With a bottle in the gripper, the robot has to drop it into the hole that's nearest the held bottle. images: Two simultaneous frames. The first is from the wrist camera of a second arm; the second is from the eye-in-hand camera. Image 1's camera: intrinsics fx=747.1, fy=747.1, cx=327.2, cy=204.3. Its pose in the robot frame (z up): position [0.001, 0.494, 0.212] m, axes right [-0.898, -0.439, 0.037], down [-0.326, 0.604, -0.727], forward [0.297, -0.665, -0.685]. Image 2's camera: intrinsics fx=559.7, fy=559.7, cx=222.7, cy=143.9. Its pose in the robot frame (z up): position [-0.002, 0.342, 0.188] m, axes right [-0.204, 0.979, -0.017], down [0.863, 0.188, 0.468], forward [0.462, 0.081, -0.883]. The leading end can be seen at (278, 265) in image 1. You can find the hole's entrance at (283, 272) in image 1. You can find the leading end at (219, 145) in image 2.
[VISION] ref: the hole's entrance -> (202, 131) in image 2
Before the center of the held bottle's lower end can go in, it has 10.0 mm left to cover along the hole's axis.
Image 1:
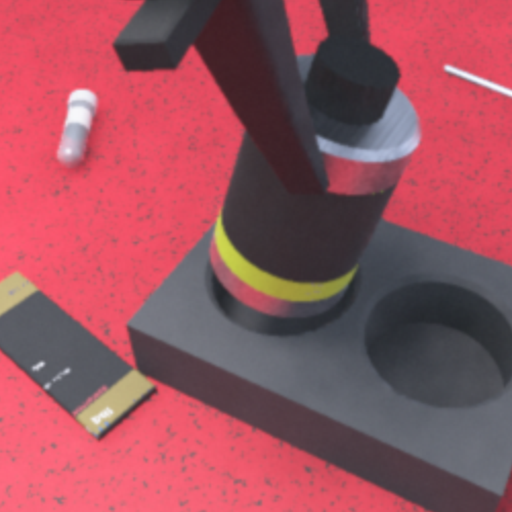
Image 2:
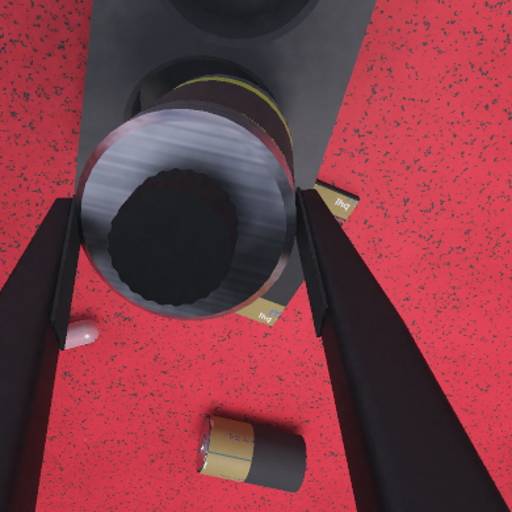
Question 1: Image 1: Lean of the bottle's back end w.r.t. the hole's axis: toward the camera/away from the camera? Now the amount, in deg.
1° away

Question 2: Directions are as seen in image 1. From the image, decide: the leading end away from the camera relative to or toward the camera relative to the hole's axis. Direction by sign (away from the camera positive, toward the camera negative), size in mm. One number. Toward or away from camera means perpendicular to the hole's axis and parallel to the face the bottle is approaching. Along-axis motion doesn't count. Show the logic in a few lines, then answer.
Image 1: leading end at (278, 265), hole at (283, 272)
Image 2: leading end at (219, 145), hole at (202, 131)
Let g be the gap along the axis, d the offset away from image 1's camera, and s the offset to the right in image 1
s ≈ -1.6 mm
In image 1 it looks 2.5 mm out along the axis: 0.66 g + 0.75 d = 2.5
In image 2 it looks 5.7 mm across the axis (right is positive): -0.91 d - 0.4 s = 5.7
Solving: g = 10.1 mm, d = -5.6 mm
Answer: -5.6

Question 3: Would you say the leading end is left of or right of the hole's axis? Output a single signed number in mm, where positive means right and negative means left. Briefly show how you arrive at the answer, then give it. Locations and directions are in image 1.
Leading end at (278, 265), hole at (283, 272)
Gap along the axis ≈ 10.0 mm
Pushed straight in, it lands at (279, 285)
Its miss has a component of 4.8 px left
Scale that way ≈ 3.05 px/mm
Offset = 4.8 / 3.05 = 1.6 mm
Answer: -1.6

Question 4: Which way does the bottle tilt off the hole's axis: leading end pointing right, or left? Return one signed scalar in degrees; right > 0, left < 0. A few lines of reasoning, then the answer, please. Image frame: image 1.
Leading end at (278, 265)
50 mm back along its center line: (326, 144)
If it were straight, that would be at (277, 140)
The difference has a component of 49.1 px right
At about 3.67 px/mm, that's 49.1 / 3.67 = 13.4 mm
Its back end leans asin(13.4 / 50) = 16° that way, so its leading end points left
Answer: -16
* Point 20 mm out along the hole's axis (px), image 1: (283, 230)
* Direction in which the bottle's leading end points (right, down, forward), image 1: [-0.30, 0.71, 0.64]
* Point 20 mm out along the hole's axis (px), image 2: (199, 162)
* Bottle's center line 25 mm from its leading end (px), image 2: (208, 167)
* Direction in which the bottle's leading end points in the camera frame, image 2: [0.11, -0.23, 0.97]
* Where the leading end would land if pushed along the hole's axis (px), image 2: (219, 131)

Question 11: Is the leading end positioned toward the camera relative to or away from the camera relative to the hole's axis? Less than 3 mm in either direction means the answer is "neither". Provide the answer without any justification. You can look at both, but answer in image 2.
neither

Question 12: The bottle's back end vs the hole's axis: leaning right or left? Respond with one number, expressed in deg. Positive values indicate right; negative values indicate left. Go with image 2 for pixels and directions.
-6

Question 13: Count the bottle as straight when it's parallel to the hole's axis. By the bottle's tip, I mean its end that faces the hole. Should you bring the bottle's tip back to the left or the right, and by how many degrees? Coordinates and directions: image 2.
The left, 6°
